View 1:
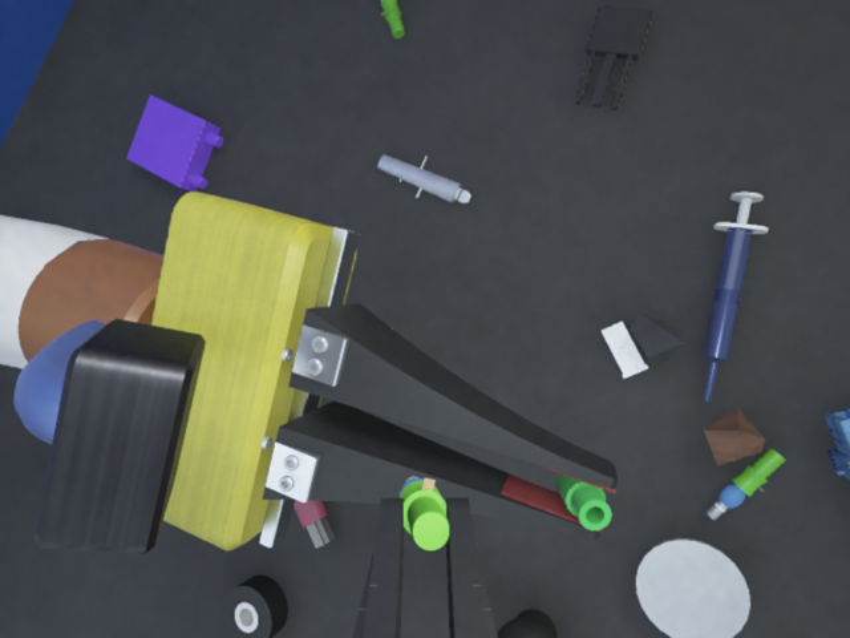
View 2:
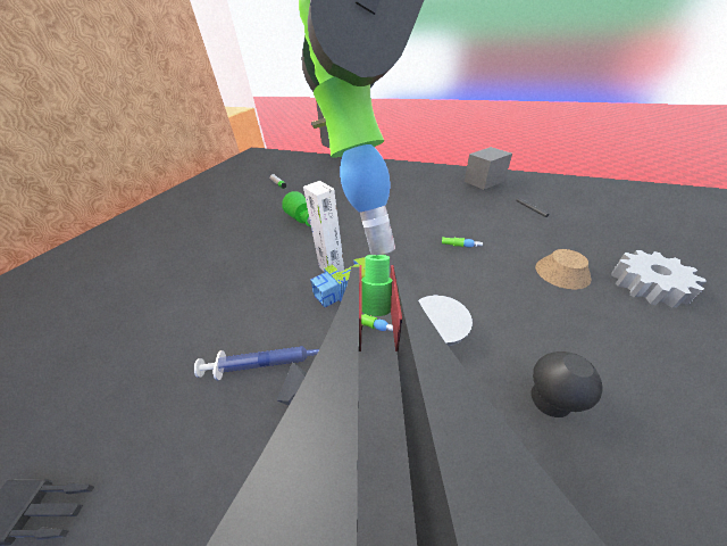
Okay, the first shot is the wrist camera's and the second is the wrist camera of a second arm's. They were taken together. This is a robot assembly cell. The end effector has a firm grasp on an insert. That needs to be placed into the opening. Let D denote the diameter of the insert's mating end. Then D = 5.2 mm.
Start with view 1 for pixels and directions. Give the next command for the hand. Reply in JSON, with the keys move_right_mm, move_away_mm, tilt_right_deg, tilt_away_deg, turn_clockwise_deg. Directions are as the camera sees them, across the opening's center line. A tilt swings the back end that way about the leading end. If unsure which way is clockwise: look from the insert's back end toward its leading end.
{"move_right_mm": 48.3, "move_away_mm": 34.5, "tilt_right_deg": -10, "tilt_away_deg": 12, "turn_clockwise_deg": 0}
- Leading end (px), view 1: (413, 485)
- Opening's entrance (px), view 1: (595, 515)
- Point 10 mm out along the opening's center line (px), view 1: (606, 532)
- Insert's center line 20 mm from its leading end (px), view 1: (420, 502)
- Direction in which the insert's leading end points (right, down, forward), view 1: [-0.10, 0.11, 0.99]
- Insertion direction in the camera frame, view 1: [0.00, -0.15, 0.99]
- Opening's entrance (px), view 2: (377, 257)
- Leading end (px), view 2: (383, 251)
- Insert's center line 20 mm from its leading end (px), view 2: (357, 149)
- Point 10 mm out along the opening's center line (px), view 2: (378, 233)
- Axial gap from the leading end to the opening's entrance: 16.3 mm
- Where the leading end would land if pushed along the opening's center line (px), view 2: (380, 323)
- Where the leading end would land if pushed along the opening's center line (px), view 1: (414, 461)
